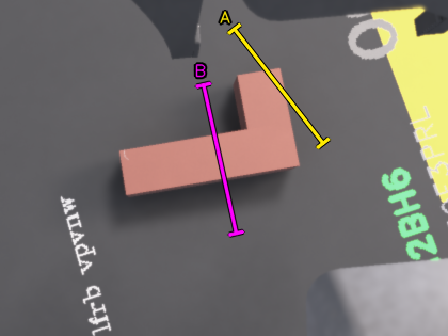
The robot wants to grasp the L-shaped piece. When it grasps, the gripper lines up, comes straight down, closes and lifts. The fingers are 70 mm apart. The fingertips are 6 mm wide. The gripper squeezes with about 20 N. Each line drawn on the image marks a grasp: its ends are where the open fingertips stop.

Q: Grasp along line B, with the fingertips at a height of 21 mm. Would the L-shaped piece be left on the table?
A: No
